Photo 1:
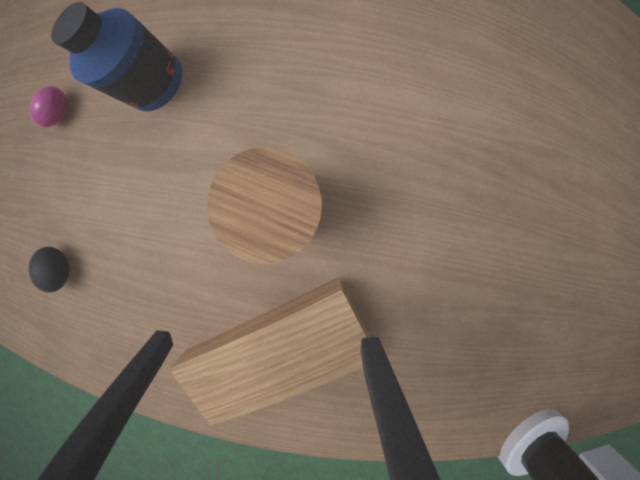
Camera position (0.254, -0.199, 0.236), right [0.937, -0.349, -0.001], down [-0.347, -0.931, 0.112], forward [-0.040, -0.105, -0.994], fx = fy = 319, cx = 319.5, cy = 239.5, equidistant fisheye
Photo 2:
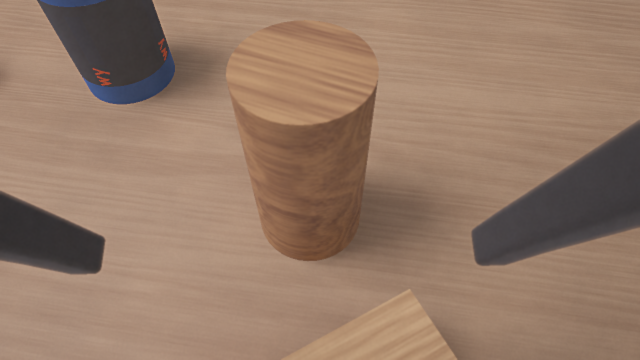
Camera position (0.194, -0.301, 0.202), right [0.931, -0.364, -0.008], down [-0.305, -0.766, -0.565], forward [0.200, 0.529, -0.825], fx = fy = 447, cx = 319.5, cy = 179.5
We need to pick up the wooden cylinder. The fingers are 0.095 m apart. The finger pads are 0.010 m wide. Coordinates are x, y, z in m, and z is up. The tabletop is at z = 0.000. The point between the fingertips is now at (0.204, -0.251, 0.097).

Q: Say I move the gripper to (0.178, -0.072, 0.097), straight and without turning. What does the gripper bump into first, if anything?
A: The wooden cylinder

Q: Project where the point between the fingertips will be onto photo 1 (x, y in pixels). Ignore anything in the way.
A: (112, 46)
